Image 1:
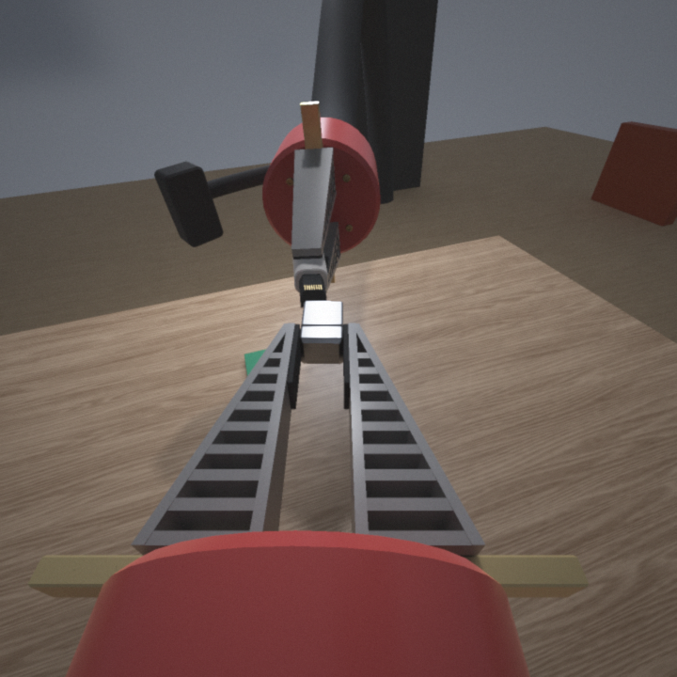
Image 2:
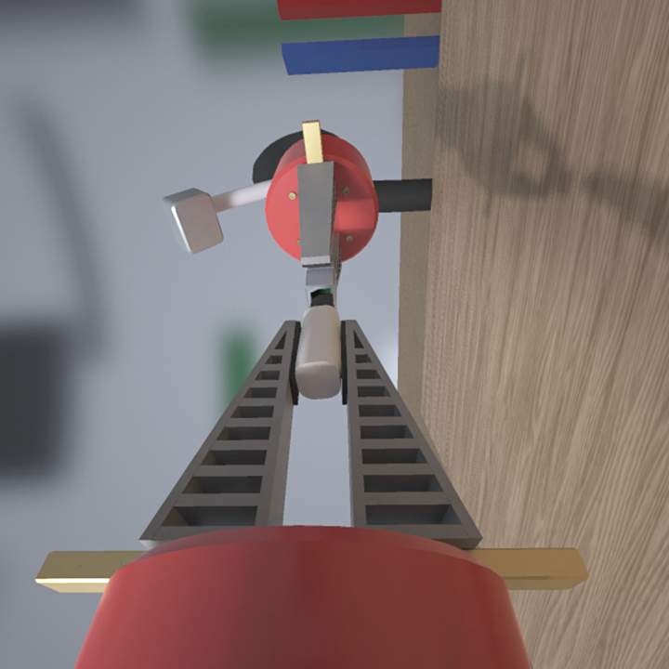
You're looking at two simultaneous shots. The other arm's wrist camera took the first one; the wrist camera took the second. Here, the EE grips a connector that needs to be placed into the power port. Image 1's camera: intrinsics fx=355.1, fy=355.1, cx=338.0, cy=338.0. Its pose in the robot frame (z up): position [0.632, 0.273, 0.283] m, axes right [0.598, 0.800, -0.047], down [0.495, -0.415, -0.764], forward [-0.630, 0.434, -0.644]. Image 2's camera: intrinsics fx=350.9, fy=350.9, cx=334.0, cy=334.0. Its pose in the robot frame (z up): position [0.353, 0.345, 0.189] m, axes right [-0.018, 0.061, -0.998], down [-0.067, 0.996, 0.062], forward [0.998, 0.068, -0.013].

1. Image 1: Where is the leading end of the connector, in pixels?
(313, 299)

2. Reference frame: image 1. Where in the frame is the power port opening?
(324, 314)

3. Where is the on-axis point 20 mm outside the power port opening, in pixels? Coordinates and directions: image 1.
(325, 287)

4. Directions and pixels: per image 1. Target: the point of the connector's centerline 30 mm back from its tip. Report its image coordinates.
(309, 265)

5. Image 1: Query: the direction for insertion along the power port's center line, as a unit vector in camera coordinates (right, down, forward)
[-0.01, 0.68, -0.73]

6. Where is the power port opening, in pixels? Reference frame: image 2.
(321, 299)

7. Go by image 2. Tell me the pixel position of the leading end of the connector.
(323, 306)

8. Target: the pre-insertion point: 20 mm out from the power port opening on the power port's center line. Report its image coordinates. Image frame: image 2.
(320, 325)

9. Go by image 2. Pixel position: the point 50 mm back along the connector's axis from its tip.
(318, 379)

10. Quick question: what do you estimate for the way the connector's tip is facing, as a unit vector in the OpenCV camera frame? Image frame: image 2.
[0.01, -0.55, 0.83]

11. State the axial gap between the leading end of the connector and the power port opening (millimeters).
13.4 mm

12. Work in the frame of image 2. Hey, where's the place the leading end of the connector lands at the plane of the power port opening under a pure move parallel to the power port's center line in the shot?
(324, 289)

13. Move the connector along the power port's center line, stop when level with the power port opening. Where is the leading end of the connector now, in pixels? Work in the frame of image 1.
(311, 317)

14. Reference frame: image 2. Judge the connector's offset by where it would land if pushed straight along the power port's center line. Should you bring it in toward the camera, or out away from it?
Out away from it

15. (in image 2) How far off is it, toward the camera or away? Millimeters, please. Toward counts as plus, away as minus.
+5.6 mm

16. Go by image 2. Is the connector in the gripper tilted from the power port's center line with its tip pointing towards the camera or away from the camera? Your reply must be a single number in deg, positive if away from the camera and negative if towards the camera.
8

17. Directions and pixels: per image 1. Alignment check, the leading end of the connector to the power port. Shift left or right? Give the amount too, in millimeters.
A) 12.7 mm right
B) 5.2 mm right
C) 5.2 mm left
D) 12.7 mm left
B

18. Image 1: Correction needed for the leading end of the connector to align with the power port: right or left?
Right
